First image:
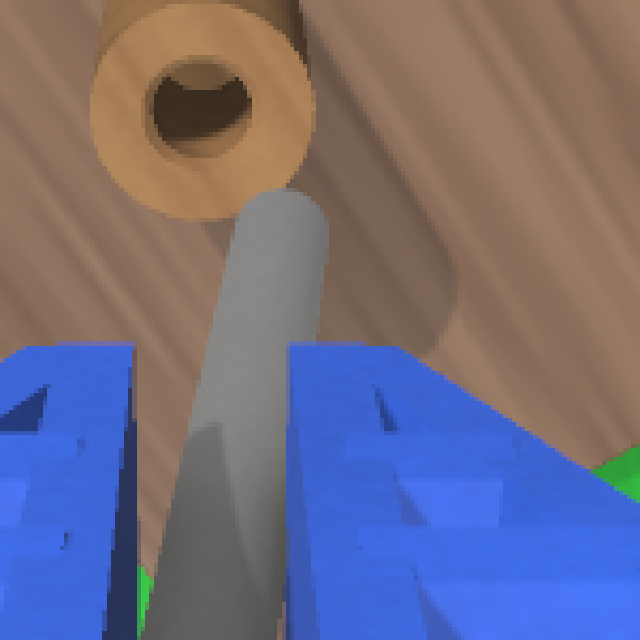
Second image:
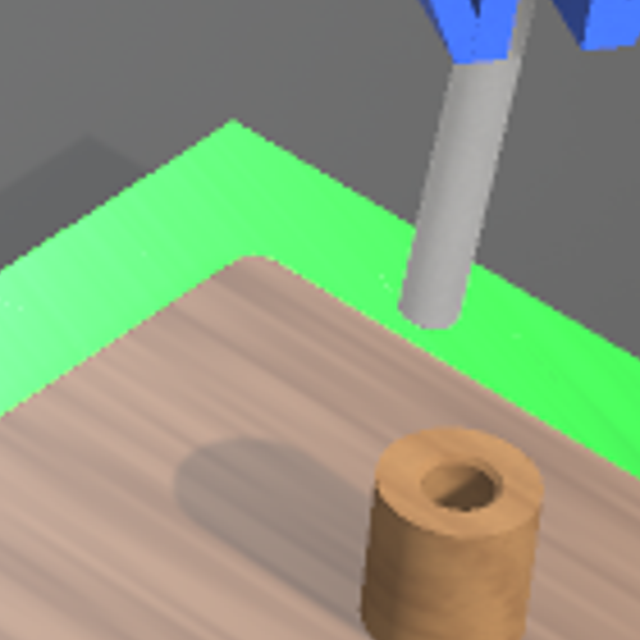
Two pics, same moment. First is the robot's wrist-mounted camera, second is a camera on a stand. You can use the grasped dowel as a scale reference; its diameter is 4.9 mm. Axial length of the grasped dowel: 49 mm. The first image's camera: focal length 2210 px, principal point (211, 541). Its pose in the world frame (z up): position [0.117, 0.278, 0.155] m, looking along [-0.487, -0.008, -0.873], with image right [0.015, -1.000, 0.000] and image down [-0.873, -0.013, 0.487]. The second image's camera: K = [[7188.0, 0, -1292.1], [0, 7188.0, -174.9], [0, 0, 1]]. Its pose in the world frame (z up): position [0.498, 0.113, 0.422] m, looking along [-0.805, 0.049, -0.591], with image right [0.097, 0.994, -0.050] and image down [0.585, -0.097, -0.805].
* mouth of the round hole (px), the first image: (202, 113)
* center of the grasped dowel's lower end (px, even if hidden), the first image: (282, 230)
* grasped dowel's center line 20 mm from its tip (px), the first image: (252, 395)
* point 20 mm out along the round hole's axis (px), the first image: (200, 238)
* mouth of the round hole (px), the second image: (459, 481)
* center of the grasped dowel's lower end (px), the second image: (427, 314)
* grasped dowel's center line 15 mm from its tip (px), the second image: (462, 166)
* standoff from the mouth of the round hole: 18.0 mm
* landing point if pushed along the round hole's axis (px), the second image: (407, 485)
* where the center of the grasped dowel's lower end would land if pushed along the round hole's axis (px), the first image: (273, 118)

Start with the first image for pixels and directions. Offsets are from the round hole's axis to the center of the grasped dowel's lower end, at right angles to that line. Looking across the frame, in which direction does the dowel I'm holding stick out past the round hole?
To the right.

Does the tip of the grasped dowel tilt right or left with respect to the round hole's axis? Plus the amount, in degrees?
right, 5 deg

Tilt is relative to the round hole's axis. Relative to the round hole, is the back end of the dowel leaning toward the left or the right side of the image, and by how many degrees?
Toward the left side, 5 degrees

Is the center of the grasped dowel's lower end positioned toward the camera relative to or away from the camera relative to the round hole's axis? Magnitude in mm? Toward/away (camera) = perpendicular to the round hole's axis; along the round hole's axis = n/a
away, 0.5 mm
